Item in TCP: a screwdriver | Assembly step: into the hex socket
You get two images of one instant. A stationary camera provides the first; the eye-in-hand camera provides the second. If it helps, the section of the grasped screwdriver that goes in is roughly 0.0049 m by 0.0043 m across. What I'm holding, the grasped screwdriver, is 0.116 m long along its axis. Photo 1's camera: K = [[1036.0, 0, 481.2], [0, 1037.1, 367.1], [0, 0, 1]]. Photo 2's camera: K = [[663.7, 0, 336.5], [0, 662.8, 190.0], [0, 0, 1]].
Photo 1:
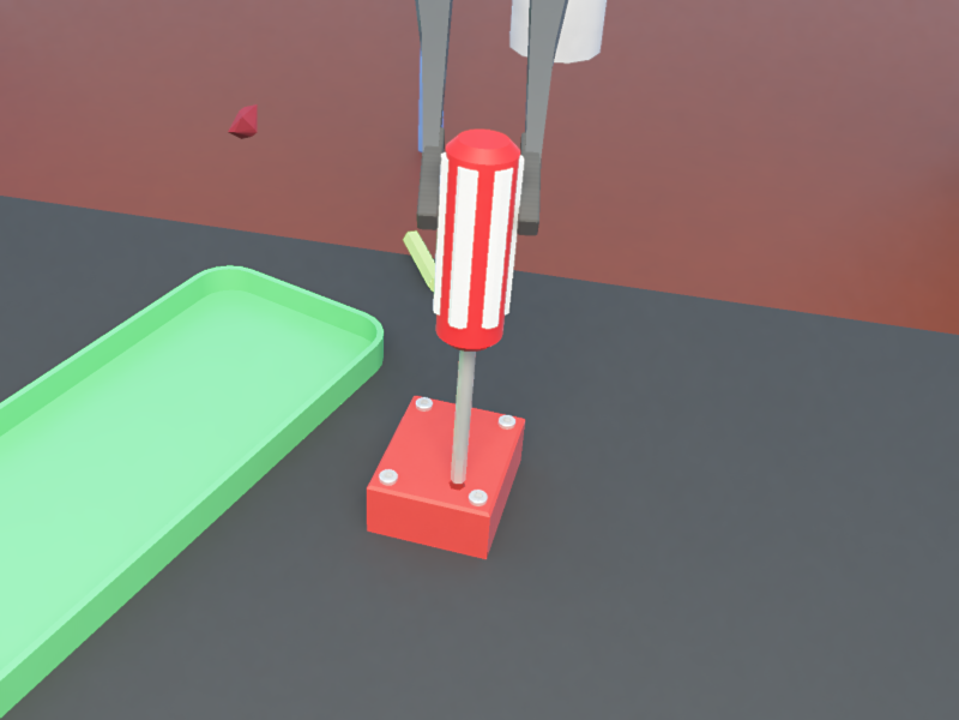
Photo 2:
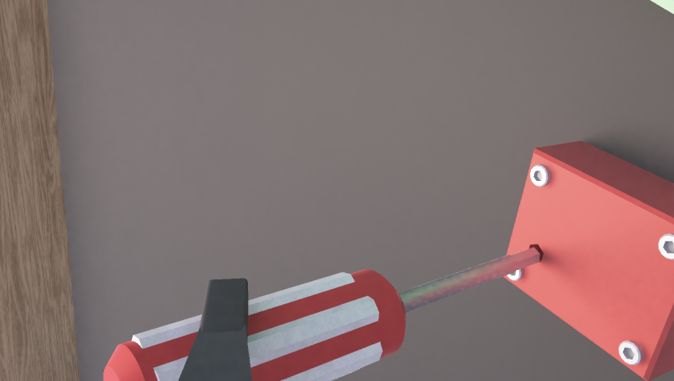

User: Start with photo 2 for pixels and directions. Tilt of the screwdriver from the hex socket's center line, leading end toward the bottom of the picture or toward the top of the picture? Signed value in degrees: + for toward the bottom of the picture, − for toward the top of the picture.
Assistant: -3
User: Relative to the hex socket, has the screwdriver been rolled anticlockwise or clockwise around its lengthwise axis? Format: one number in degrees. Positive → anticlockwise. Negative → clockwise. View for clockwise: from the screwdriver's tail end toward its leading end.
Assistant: 13
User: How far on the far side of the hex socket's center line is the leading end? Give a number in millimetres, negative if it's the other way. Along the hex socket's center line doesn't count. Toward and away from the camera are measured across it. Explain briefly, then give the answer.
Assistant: Photo 2: leading end at [533, 255], hex socket at [535, 253]
Photo 1: leading end at [457, 479], hex socket at [457, 484]
Let g be the gap along the axis, d the offset away from photo 2's camera, and s the offset downward in photo 2
s ≈ 0.5 mm
In photo 2 it looks 0.6 mm out along the axis: 0.69 g + 0.72 d = 0.6
In photo 1 it looks 1.5 mm out along the axis: 0.72 g - 0.61 d + 0.33 s = 1.5
Solving: g = 1.4 mm, d = -0.5 mm
Answer: -0.5
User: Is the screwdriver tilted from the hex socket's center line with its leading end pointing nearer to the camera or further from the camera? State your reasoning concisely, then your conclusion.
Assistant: If it were straight, the screwdriver would be seen about 44° from end-on
It's seen about 41° from end-on
Its tail end leans 44 - 41 = 3° nearer to the camera, so its leading end points further from the camera
Answer: Further
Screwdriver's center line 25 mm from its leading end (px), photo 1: [462, 417]
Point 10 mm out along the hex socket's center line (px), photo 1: [458, 461]
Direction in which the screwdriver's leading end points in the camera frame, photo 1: [-0.07, 0.83, 0.55]
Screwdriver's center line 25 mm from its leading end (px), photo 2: [471, 277]
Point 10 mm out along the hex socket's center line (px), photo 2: [510, 260]
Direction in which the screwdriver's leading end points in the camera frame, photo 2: [0.80, -0.17, 0.57]
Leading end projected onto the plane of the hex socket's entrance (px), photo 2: [537, 254]
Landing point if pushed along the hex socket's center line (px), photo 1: [457, 483]
